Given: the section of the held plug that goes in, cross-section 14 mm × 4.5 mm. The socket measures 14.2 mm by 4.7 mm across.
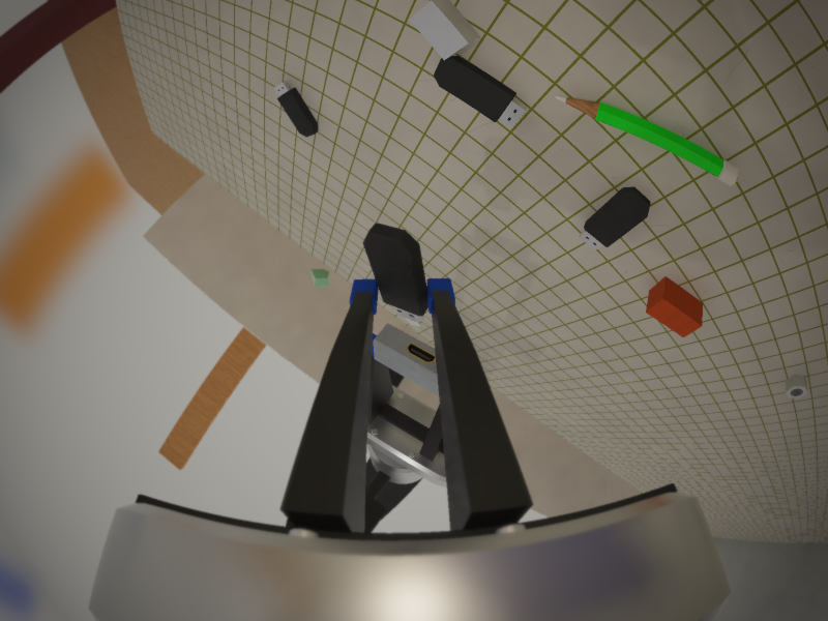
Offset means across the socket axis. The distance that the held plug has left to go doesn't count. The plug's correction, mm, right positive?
7.2 mm
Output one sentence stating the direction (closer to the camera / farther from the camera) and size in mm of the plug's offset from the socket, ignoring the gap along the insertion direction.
The plug is 6.8 mm farther from the camera.
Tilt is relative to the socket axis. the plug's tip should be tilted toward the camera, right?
yes
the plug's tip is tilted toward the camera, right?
no
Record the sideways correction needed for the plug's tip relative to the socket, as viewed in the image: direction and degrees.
Left, 11°
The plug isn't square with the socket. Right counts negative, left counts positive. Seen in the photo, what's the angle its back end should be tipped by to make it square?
-11°
